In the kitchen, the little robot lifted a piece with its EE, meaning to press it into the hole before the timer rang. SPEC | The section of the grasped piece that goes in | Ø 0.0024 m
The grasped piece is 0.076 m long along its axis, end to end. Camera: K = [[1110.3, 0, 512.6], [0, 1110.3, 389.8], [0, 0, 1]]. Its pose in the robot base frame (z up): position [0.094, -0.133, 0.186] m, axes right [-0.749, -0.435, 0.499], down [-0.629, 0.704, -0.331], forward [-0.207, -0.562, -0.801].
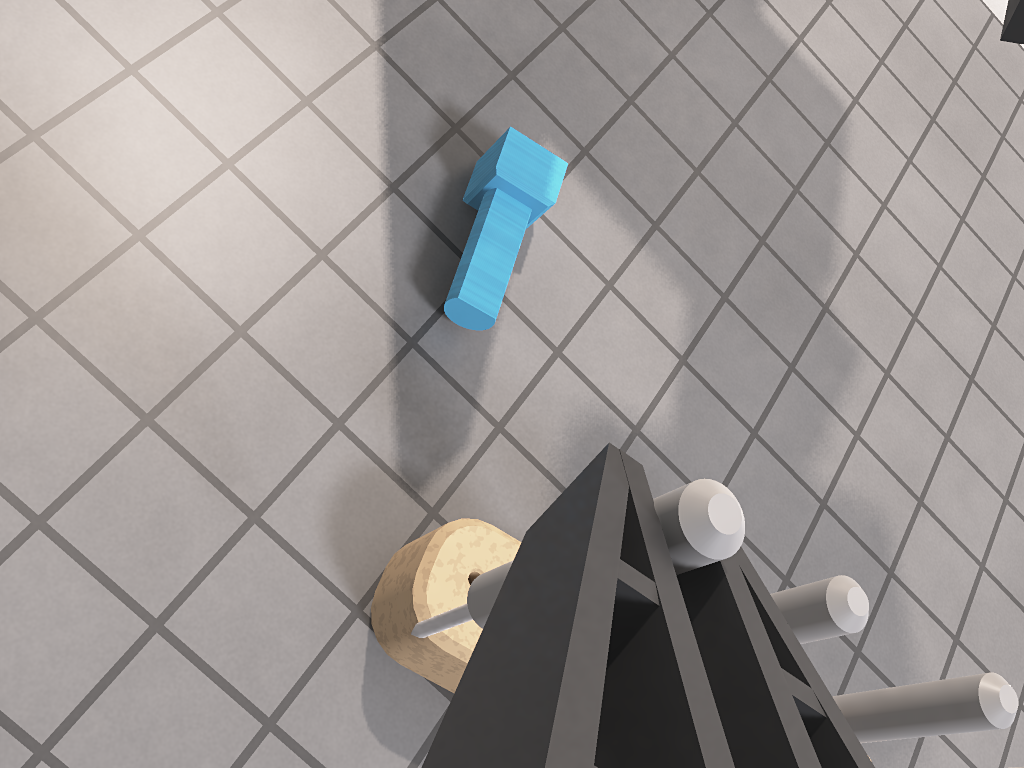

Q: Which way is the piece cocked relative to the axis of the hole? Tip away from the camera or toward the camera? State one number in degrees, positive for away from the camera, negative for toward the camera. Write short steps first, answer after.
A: Tip at [411, 633]
50 mm back along its center line: [582, 568]
If it were straight, that would be at [595, 566]
The difference has a component of 12.1 px toward the camera
At about 6.97 px/mm, that's 12.1 / 6.97 = 1.7 mm
Its rear end leans asin(1.7 / 50) = 2° that way, so its tip points away from the camera
Final answer: +2
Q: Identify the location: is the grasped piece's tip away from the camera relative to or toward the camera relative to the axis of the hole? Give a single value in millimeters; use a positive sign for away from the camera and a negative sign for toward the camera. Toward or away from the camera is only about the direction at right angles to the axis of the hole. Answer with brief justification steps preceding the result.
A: Tip at [411, 633], hole at [476, 579]
Gap along the axis ≈ 11.7 mm
Pushed straight in, it lands at [381, 645]
Its miss has a component of 112.4 px toward the camera
Scale that way ≈ 5.36 px/mm
Offset = 112.4 / 5.36 = 21.0 mm
Final answer: -21.0
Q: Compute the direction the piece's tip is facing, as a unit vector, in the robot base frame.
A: [-0.03, -0.02, -1.00]
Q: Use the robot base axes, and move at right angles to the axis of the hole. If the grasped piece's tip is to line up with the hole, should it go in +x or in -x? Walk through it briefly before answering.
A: Move down in the image ≈ -4.4 mm, along [-0.82, 0.58, 0.00]
Move away from the camera ≈ 20.9 mm, along [-0.58, -0.82, 0.00]
x: -4.4 × -0.82 + 20.9 × -0.58 = -8.5 mm
Final answer: -x
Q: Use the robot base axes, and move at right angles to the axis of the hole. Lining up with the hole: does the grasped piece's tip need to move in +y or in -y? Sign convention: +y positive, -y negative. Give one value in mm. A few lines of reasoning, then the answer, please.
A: Move down in the image ≈ -4.4 mm, along [-0.82, 0.58, 0.00]
Move away from the camera ≈ 20.9 mm, along [-0.58, -0.82, 0.00]
y: -4.4 × 0.58 + 20.9 × -0.82 = -19.7 mm
Final answer: -19.7
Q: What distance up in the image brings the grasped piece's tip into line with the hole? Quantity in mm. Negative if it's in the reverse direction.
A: +4.4
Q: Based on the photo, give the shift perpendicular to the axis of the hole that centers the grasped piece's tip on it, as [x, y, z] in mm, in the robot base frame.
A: [-8.6, -19.6, 0.0]
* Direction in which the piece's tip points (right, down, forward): [-0.47, 0.33, 0.82]
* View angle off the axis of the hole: 31°
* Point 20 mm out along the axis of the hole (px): [536, 554]
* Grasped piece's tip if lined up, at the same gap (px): [510, 565]
